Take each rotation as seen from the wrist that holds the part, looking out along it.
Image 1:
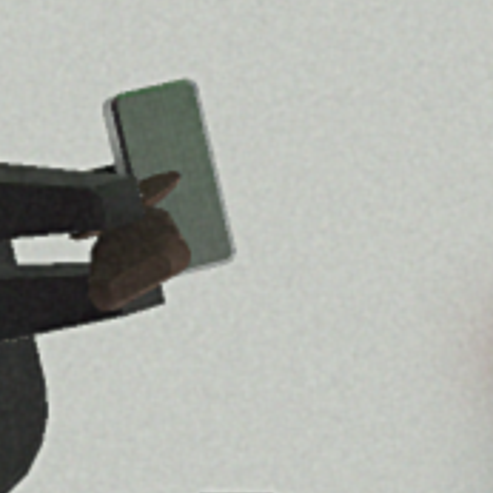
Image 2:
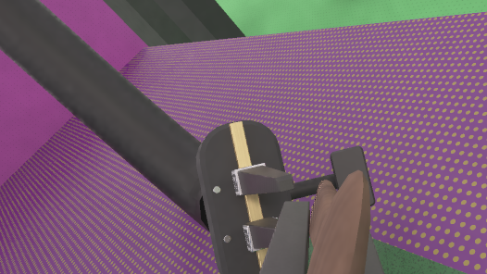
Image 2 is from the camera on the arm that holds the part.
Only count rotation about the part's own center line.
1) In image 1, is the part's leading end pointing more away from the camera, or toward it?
Toward

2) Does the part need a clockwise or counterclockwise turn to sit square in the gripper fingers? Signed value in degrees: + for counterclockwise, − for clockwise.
16.2
